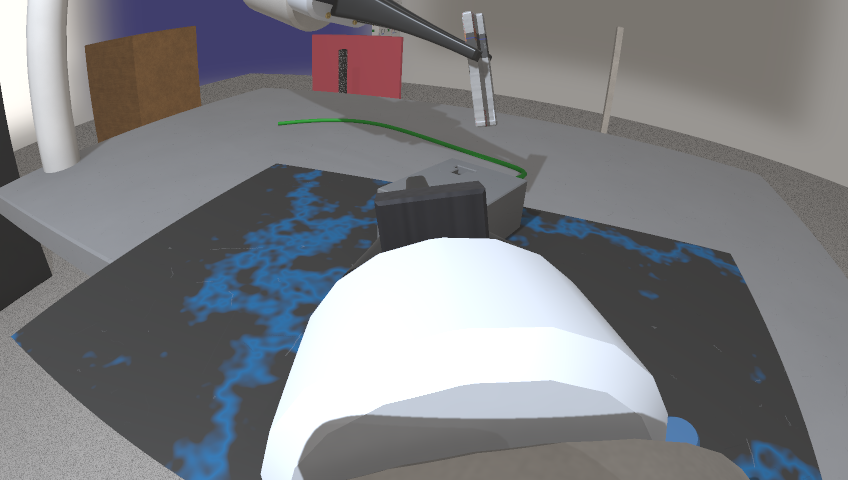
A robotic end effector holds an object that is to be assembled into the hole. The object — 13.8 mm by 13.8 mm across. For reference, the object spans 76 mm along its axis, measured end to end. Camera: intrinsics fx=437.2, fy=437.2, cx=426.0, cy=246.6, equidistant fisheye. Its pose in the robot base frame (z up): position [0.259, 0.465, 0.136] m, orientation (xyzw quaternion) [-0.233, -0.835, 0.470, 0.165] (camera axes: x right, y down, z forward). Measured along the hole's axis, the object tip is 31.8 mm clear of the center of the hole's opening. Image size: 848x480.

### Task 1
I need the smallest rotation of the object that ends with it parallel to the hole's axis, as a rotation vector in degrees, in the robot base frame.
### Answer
[-18, 0, 0]
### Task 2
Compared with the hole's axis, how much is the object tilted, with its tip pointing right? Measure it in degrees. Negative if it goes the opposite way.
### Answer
12
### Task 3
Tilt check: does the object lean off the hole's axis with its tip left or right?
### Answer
Right
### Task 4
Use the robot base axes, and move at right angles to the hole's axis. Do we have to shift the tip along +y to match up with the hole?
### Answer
No
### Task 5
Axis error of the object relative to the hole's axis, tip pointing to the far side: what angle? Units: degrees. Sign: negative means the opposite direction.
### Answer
-14
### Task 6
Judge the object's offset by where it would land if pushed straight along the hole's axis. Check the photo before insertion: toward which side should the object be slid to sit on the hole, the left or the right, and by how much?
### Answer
The left, 12.6 mm
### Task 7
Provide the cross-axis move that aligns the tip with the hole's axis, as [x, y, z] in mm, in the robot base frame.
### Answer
[9.5, -8.3, 0.0]
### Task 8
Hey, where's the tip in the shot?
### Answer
[484, 126]
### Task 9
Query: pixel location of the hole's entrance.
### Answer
[460, 170]
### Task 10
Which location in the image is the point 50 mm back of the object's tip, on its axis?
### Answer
[475, 51]
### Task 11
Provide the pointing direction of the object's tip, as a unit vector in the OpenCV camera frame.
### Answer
[0.12, 0.96, 0.25]
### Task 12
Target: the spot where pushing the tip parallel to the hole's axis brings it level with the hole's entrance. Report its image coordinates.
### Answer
[479, 172]
